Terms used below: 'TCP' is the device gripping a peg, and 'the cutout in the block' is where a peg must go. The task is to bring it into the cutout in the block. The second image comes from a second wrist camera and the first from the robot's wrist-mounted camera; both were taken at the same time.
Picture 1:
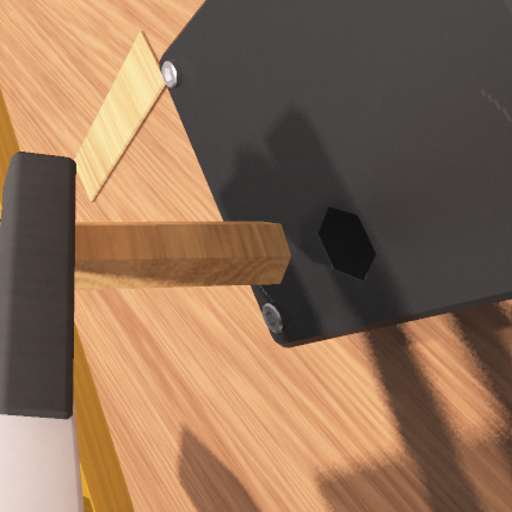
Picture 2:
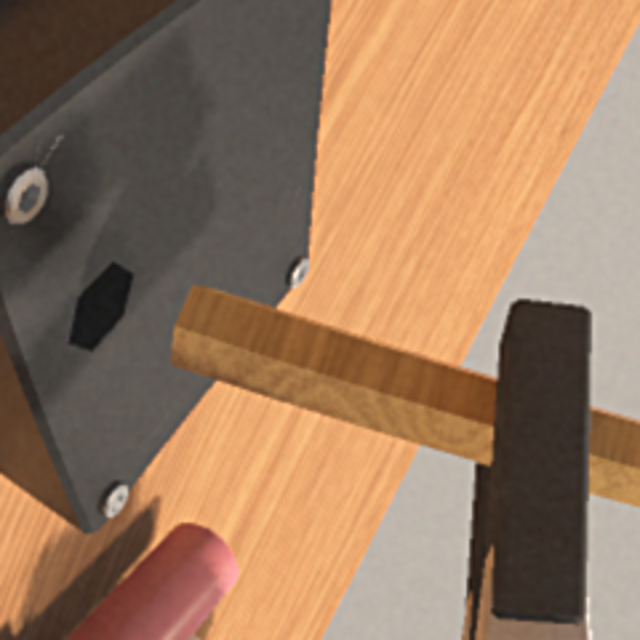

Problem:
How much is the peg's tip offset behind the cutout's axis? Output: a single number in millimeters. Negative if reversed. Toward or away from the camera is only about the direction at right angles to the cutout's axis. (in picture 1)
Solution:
2.5
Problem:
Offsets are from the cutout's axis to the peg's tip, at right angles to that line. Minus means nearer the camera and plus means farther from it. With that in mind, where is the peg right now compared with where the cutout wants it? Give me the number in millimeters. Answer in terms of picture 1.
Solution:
+2.5 mm
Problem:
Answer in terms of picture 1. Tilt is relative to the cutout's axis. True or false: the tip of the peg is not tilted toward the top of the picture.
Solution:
True
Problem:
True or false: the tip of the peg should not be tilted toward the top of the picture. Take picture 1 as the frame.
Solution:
False
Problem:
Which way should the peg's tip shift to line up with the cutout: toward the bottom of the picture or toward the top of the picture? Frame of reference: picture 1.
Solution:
down
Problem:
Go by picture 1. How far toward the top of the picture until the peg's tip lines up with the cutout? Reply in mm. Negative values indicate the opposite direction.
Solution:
-2.1
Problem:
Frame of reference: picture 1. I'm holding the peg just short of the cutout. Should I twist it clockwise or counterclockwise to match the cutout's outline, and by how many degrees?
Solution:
Clockwise, 9 degrees.
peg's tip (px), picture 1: (270, 251)
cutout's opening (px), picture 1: (344, 243)
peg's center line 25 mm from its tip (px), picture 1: (105, 254)
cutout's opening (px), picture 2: (101, 308)
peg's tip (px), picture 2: (187, 324)
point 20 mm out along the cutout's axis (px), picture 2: (254, 398)
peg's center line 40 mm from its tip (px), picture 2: (562, 441)
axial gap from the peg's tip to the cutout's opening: 10.2 mm
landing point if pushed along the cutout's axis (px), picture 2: (112, 279)
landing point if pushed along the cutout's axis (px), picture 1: (328, 233)
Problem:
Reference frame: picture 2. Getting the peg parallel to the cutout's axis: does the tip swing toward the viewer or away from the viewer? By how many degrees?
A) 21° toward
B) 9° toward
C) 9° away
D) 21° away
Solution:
C
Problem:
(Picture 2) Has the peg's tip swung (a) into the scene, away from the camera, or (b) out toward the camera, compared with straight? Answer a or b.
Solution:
b
